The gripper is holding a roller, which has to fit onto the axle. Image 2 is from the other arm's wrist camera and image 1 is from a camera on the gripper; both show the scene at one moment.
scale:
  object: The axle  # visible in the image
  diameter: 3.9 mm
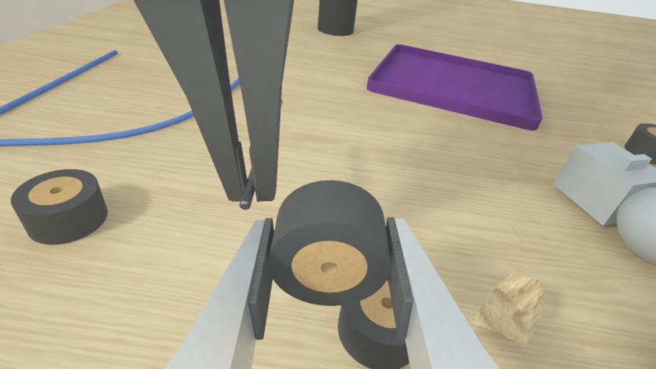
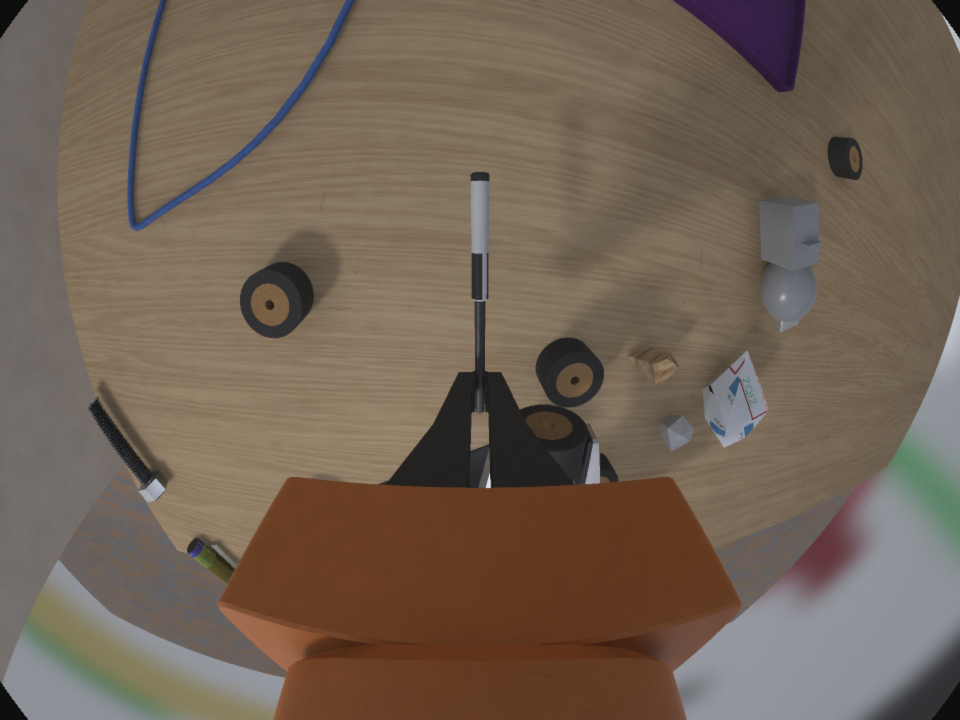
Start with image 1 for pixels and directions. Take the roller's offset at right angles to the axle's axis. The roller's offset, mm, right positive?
29.1 mm
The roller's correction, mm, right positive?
-29.1 mm
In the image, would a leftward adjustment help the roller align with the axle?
Yes
